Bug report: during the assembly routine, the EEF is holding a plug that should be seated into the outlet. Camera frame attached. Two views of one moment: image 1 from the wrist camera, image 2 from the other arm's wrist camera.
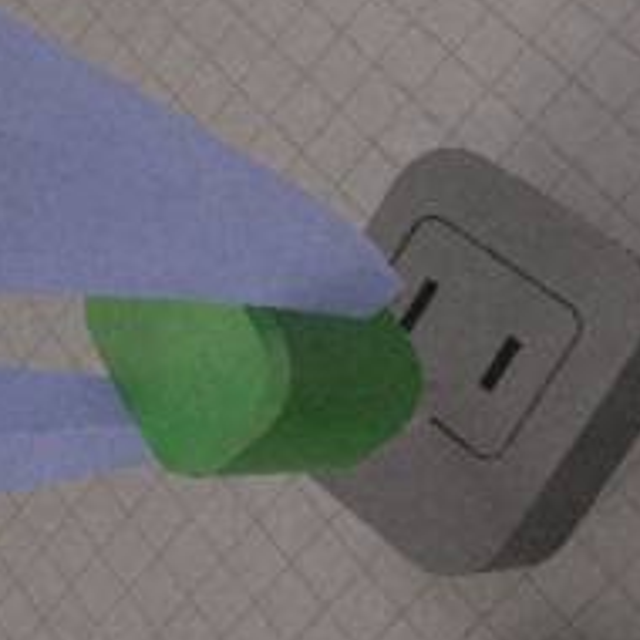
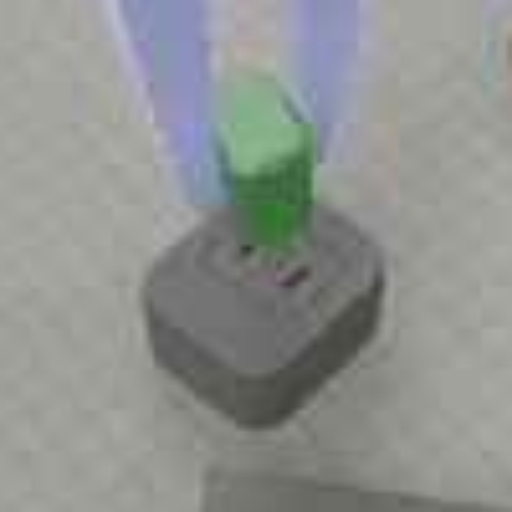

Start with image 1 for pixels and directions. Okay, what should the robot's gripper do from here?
Swing the plug's rear end 3 deg toward the top of the picture, pivoting on its tip. Roll it 21 deg counterclockwise, as seen from its rear end. Shift the plug 3.9 mm toward the top of the picture and 0.6 mm to the near side. Then guide it straight in.
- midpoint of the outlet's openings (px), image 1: (458, 334)
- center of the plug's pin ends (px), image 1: (408, 357)
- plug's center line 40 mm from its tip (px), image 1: (178, 333)
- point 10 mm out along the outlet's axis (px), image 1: (420, 323)
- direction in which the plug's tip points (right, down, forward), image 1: [0.49, 0.00, 0.87]
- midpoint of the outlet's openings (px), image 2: (273, 262)
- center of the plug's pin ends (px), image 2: (262, 247)
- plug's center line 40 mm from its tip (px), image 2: (250, 121)
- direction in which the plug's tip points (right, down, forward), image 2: [0.00, 0.48, 0.88]
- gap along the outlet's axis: 9.5 mm
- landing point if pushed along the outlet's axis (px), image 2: (263, 275)
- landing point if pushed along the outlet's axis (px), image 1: (445, 365)
